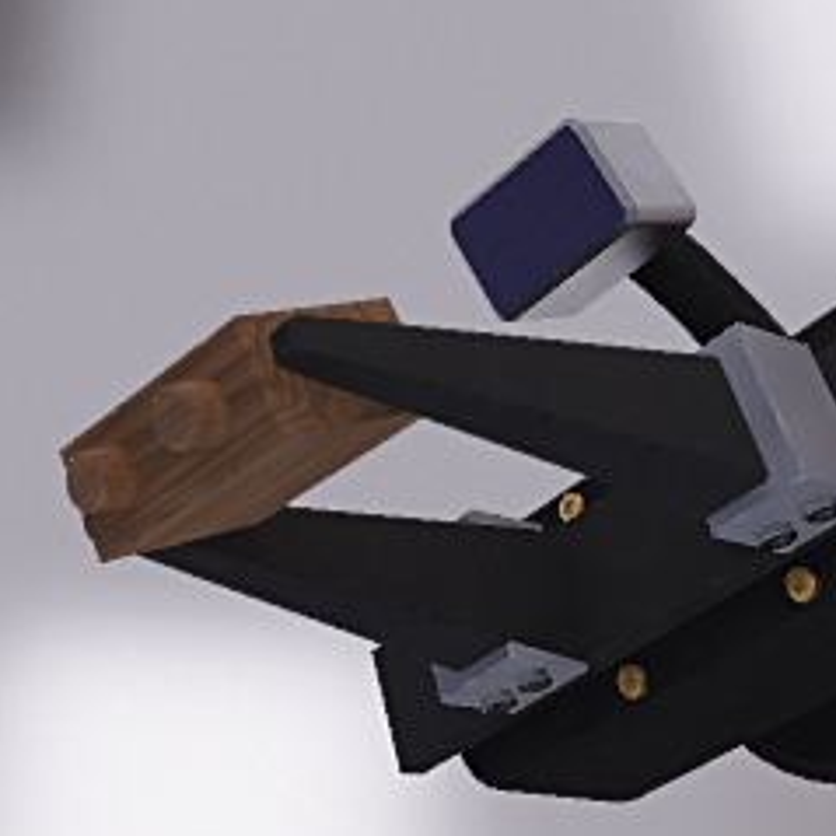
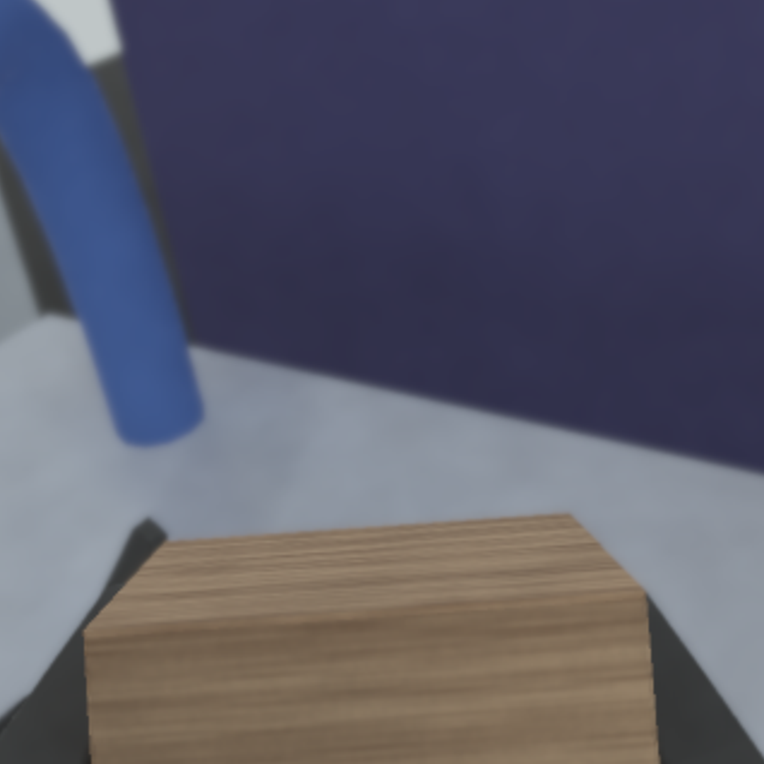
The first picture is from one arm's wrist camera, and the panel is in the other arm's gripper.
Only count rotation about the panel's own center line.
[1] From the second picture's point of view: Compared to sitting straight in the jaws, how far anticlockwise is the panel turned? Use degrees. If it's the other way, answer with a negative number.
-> 4
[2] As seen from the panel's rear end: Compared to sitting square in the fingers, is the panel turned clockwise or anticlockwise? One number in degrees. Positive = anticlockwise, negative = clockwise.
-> 4
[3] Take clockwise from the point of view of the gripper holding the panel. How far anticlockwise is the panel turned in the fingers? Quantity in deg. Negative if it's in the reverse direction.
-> 4
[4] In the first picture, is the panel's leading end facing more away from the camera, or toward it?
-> toward
